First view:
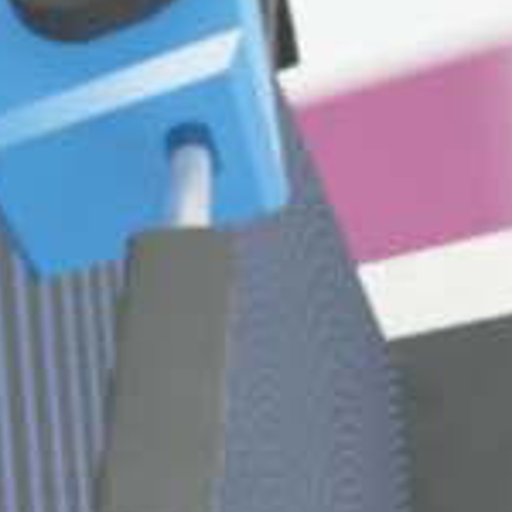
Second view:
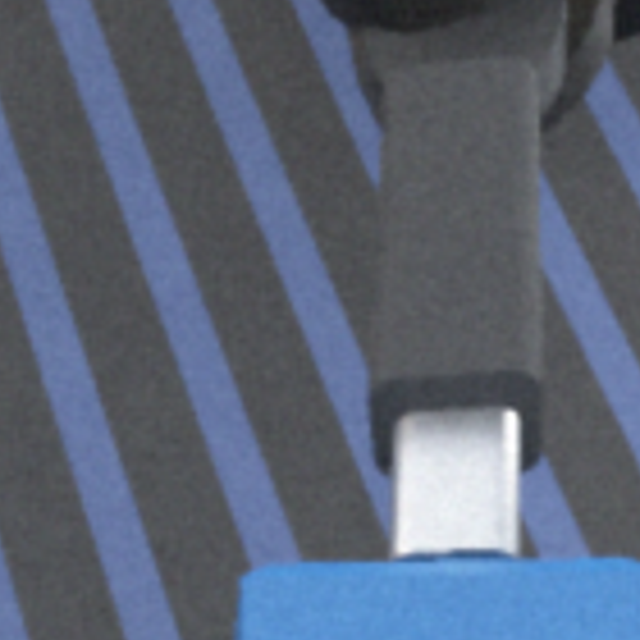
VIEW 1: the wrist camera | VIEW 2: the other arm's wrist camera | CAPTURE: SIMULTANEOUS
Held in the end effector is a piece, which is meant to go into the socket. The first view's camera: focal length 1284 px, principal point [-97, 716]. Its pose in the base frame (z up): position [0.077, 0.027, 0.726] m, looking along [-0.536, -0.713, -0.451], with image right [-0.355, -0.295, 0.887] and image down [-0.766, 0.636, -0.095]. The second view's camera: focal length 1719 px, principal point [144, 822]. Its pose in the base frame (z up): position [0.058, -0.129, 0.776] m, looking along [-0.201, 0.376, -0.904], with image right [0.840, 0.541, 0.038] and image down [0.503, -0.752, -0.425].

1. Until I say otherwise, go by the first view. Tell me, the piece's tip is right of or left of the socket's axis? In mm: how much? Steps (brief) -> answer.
Leading end at [191, 176], socket at [192, 154]
Gap along the axis ≈ 2.2 mm
Pushed straight in, it lands at [189, 154]
Its miss has a component of 2.9 px left
Scale that way ≈ 13.23 px/mm
Offset = 2.9 / 13.23 = 0.2 mm
=> left, 0.2 mm
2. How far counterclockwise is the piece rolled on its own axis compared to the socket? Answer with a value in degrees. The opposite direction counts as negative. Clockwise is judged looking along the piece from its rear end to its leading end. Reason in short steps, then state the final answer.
Across its leading end, its midline runs from [173, 177] to [210, 176]
Matched to the socket, that would run from [174, 180] to [209, 173]
So it's rolled about 11° clockwise
=> -11
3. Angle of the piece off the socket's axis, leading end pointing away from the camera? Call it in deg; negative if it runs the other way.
6
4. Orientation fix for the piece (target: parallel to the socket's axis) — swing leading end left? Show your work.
Leading end at [191, 176]
20 mm back along its center line: [169, 387]
If it were straight, that would be at [217, 397]
The difference has a component of 46.0 px left
At about 14.18 px/mm, that's 46.0 / 14.18 = 3.2 mm
Its rear end leans asin(3.2 / 20) = 9° that way, so its leading end points right
=> yes
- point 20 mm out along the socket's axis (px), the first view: [217, 372]
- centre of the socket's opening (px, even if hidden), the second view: [455, 602]
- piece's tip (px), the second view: [453, 566]
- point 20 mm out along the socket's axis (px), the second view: [425, 272]
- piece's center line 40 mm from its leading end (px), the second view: [462, 49]
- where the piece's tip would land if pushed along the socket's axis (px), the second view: [456, 604]
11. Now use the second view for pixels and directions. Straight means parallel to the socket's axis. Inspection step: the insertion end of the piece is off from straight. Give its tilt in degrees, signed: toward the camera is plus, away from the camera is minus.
10°
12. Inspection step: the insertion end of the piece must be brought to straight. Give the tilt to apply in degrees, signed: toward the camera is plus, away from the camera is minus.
-10°
